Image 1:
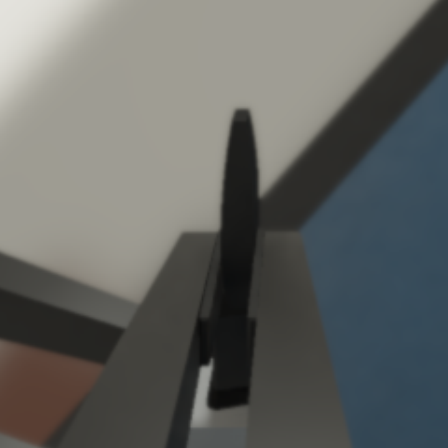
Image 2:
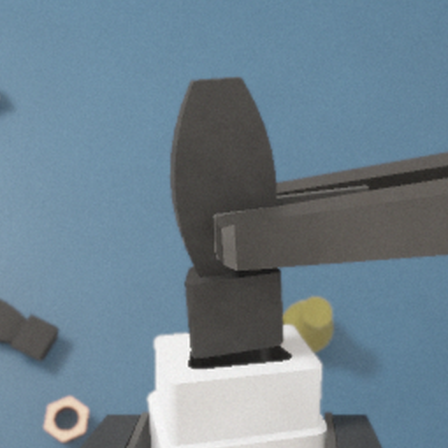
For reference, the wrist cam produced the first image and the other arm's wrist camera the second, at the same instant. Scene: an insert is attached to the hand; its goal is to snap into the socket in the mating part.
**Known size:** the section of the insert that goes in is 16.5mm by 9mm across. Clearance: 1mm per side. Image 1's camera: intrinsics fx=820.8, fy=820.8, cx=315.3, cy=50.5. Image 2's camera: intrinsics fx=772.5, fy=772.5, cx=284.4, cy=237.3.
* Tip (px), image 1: (242, 363)
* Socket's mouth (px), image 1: (241, 374)
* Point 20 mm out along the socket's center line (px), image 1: (238, 273)
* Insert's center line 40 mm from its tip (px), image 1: (240, 147)
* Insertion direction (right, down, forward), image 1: [0.00, 0.96, 0.27]
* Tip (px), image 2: (233, 342)
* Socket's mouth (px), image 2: (236, 351)
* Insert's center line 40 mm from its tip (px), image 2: (218, 115)
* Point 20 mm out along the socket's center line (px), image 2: (237, 244)
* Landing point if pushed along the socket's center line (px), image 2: (233, 351)
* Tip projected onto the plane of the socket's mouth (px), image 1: (242, 372)
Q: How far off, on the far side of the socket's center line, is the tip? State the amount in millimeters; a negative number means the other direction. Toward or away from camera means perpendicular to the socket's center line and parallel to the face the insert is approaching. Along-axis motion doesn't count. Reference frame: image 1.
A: 0.4
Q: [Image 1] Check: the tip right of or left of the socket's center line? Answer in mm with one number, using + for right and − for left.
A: 0.1
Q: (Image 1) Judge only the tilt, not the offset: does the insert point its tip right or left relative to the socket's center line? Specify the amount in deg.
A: Left, 1 degree
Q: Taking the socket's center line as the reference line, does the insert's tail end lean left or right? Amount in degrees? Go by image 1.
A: Right, 1 degree
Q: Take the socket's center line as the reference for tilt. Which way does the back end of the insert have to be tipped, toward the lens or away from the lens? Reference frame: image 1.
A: Toward the lens
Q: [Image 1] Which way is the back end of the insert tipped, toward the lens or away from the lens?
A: Away from the lens
